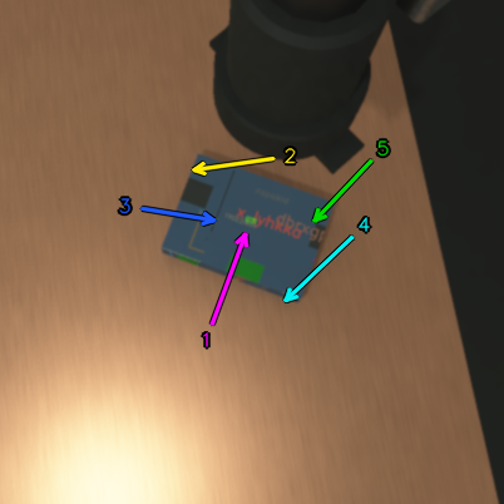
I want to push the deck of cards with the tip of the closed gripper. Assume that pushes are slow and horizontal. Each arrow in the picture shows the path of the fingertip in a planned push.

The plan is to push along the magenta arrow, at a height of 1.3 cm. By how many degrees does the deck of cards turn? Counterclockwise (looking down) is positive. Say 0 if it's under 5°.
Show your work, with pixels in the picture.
The push goes from [212, 323] to [245, 234].
In the picture, it goes mostly up.
The center of mass is at [247, 228].
The push's line passes through the center of mass.
Pushing up, through the center of mass, slides it with almost no turn.
Answer: 0
